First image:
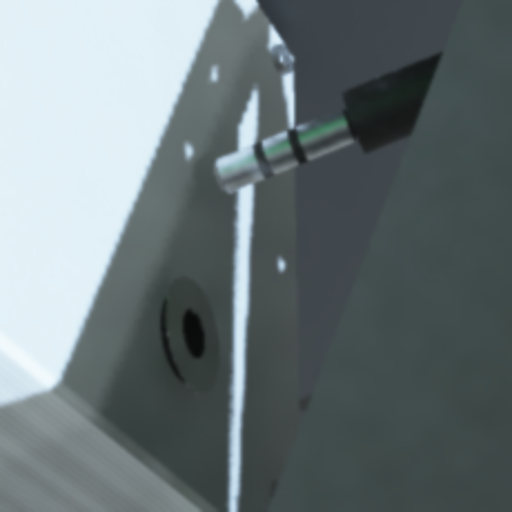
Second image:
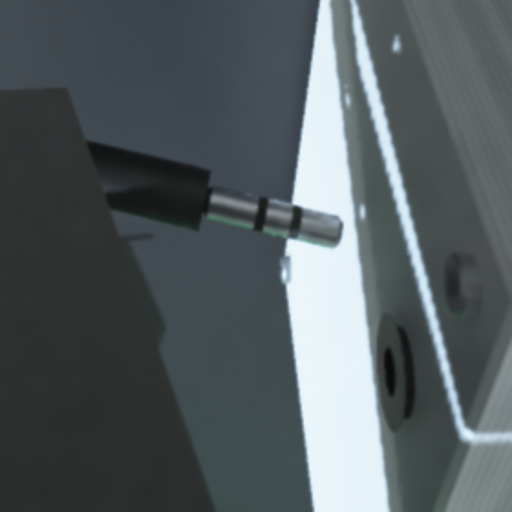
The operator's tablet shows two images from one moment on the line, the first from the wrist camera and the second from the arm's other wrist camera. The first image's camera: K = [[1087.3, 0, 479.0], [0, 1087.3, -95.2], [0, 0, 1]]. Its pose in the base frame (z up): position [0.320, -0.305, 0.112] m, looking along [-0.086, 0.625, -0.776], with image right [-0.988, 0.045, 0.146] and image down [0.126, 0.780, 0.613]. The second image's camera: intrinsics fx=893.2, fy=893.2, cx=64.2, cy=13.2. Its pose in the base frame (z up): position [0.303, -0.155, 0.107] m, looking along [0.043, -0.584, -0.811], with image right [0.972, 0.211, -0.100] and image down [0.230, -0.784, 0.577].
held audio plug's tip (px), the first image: [218, 178]
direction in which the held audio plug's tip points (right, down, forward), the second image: [0.96, 0.20, -0.20]
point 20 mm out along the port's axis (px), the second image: [160, 357]
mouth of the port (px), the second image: [390, 371]
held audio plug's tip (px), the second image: [340, 233]
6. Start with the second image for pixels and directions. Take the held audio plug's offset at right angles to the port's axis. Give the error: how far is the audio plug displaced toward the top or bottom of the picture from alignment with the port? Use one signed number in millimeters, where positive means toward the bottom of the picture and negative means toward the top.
-12.2 mm
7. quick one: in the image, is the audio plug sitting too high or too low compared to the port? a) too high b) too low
a
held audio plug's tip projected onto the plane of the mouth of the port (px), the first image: [201, 183]
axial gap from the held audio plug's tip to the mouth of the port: 1.8 mm
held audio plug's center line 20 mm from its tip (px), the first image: [409, 100]
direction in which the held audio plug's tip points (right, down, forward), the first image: [-0.93, 0.36, -0.12]
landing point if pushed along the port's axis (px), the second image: [359, 234]
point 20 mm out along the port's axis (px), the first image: [409, 264]
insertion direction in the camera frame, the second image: [0.99, 0.02, -0.11]
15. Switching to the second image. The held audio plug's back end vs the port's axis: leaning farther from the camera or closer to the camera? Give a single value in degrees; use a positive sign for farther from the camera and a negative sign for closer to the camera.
1.9
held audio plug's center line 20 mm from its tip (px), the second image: [149, 186]
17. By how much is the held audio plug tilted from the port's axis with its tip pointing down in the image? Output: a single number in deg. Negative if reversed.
11.7
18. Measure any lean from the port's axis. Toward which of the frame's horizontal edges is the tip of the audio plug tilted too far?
Toward the bottom edge
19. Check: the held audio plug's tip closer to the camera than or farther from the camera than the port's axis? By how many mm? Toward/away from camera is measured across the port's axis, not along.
farther, 9.9 mm
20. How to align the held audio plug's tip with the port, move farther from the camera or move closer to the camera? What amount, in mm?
closer, 9.9 mm
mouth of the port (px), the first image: [193, 333]
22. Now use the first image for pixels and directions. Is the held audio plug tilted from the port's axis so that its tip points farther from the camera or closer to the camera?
closer
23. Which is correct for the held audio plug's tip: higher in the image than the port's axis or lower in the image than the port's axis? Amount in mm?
higher, 12.5 mm
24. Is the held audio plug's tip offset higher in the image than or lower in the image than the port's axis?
higher
